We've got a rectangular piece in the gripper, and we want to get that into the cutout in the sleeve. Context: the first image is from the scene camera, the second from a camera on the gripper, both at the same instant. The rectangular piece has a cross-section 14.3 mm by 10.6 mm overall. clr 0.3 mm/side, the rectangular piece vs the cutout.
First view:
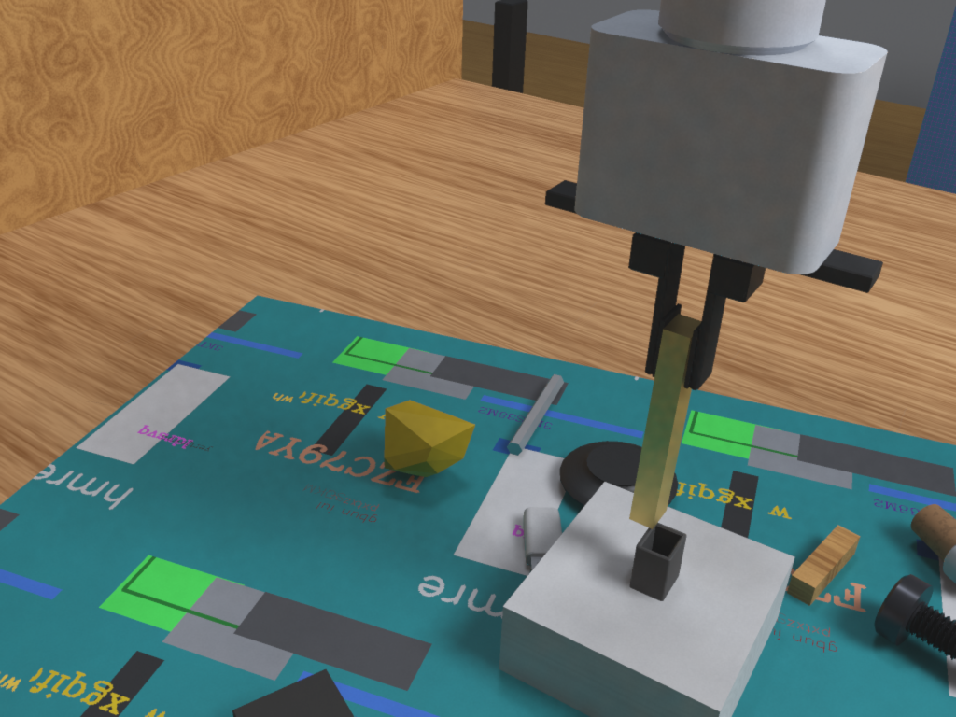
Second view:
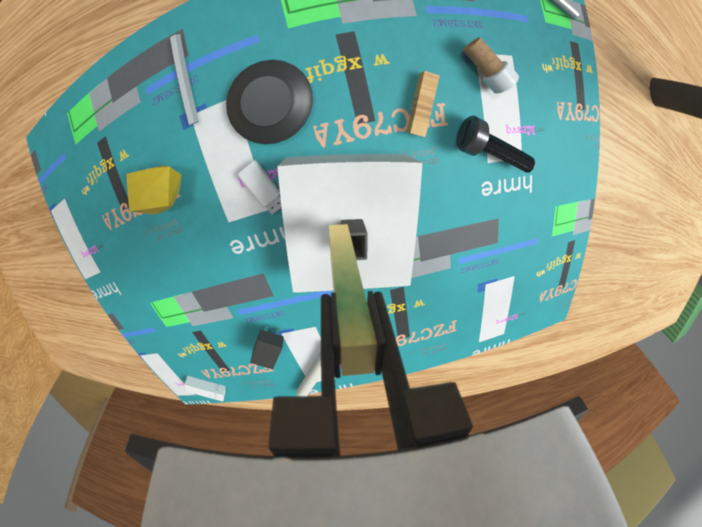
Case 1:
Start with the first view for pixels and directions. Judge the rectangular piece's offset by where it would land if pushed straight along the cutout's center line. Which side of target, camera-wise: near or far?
Far.

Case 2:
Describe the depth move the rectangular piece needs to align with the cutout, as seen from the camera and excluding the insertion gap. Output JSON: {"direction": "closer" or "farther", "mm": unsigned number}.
{"direction": "closer", "mm": 11}

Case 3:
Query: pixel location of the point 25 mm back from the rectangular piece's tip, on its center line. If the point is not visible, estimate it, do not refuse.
(657, 468)

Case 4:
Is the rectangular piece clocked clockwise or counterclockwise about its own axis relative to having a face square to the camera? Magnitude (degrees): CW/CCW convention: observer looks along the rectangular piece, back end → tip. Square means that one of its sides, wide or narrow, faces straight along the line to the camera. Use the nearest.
17° clockwise

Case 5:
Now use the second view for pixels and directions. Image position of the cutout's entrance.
(355, 247)

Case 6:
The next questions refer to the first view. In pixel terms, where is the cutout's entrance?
(661, 539)

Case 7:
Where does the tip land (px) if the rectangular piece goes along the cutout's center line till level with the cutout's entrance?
(647, 518)

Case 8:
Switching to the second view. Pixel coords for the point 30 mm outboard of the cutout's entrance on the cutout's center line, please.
(361, 273)

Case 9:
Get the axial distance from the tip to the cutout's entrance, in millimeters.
2

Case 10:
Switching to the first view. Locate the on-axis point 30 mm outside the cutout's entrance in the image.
(672, 482)

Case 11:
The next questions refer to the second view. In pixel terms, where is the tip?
(338, 236)

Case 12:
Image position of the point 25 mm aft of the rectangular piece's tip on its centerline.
(341, 256)

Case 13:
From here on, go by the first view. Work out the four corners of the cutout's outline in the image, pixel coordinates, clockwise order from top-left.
(656, 524), (681, 534), (667, 556), (641, 545)

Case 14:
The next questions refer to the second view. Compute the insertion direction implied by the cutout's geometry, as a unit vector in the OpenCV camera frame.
[-0.09, -0.51, 0.85]

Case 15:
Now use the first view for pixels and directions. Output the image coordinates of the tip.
(647, 514)

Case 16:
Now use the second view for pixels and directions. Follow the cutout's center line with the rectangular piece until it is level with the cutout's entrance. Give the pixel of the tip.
(338, 234)
